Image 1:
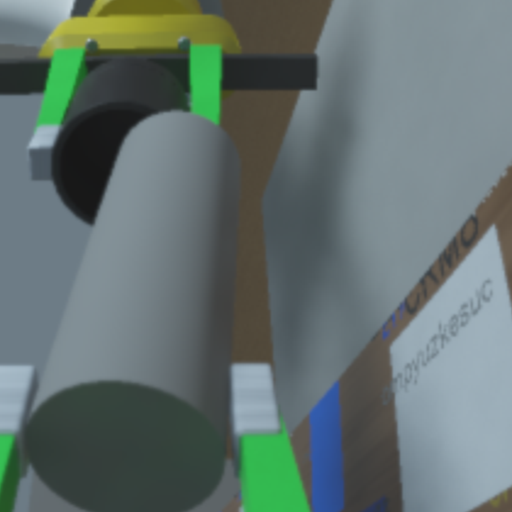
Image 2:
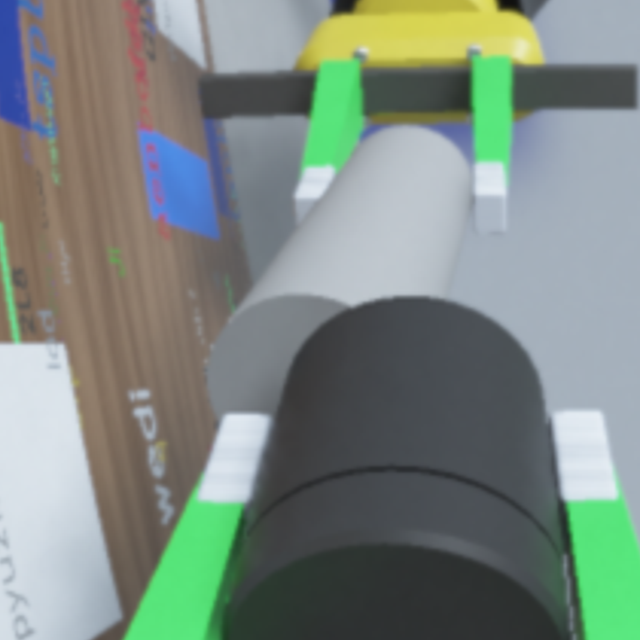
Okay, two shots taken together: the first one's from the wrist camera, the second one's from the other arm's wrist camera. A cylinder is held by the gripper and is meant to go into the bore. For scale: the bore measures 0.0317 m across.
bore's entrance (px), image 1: (121, 169)
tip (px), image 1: (179, 168)
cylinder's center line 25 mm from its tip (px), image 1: (169, 217)
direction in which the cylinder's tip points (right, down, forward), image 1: [0.09, -0.49, 0.86]
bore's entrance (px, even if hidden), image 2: (413, 409)
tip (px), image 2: (310, 394)
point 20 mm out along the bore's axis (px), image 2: (418, 337)
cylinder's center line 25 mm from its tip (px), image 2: (344, 322)
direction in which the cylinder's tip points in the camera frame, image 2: [-0.09, 0.34, -0.94]
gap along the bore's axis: 0.0025 m
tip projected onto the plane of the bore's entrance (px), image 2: (308, 404)
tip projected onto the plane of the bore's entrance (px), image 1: (179, 164)
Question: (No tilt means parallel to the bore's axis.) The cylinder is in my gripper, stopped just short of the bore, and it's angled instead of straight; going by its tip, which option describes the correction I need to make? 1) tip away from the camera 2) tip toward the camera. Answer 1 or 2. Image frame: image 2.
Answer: 1
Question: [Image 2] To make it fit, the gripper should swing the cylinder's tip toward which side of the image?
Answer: Right
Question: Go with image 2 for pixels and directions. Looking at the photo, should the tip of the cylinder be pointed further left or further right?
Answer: It should be pointed further right.
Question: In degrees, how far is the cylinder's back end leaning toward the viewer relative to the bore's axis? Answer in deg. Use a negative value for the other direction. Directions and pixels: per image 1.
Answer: -5.7
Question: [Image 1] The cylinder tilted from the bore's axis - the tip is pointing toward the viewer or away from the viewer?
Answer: toward
